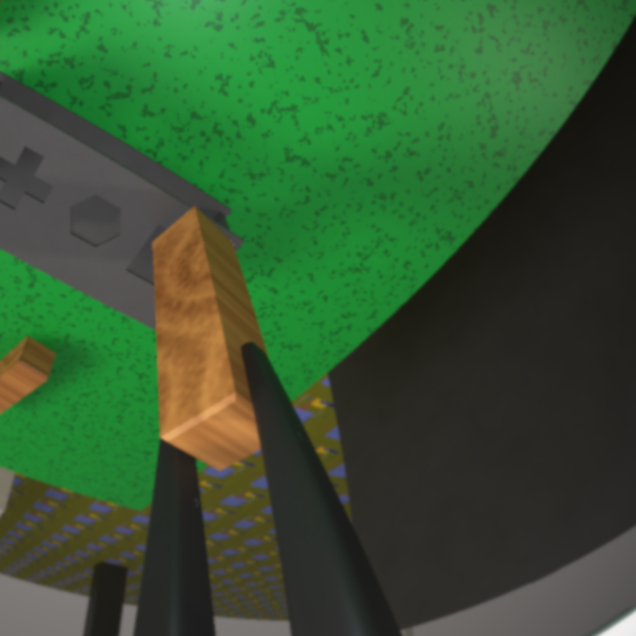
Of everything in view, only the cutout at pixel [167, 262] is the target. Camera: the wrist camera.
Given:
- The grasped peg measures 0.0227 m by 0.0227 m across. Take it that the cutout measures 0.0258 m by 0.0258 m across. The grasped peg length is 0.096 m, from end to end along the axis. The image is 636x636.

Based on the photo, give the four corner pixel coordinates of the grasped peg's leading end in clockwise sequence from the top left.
(156, 240), (194, 208), (227, 240), (190, 270)

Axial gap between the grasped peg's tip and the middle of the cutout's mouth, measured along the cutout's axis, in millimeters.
7.0 mm

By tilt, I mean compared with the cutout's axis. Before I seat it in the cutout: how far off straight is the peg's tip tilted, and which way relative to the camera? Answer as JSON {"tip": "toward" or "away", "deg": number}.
{"tip": "toward", "deg": 3}

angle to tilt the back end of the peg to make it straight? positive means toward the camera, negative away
+3°

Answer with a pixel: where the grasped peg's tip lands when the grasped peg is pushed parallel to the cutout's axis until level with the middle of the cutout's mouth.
(190, 232)

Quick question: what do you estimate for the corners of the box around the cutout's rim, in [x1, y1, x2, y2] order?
[125, 224, 209, 297]

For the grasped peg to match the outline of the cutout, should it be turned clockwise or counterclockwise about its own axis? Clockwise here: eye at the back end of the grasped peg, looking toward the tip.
Counterclockwise

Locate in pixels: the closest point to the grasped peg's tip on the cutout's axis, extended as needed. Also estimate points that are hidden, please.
(168, 270)

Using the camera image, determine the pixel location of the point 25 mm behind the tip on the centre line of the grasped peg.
(198, 275)

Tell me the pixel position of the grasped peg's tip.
(192, 240)

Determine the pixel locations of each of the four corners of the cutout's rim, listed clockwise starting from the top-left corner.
(158, 224), (209, 254), (175, 297), (125, 270)

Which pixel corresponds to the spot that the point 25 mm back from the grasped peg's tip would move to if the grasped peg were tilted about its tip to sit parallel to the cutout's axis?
(198, 272)

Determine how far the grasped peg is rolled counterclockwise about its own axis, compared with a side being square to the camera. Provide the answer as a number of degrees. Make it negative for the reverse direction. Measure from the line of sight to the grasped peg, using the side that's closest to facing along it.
33

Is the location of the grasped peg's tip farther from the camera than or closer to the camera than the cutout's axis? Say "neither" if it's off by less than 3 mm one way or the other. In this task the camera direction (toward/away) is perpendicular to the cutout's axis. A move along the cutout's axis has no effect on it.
Closer

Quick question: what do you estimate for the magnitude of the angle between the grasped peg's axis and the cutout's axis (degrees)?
3
